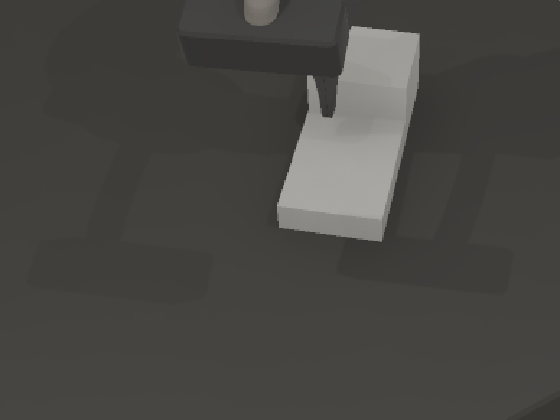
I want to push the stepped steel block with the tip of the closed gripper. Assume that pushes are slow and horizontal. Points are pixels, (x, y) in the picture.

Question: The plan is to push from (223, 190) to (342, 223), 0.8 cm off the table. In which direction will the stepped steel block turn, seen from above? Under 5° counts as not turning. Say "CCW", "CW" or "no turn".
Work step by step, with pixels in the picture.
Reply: In the picture, it goes mostly right.
The center of mass is at (357, 116). Projected to the push's height, it's at (357, 125).
The push's line passes below the center of mass.
Pushing right, below the center of mass, turns it counterclockwise.
Answer: CCW
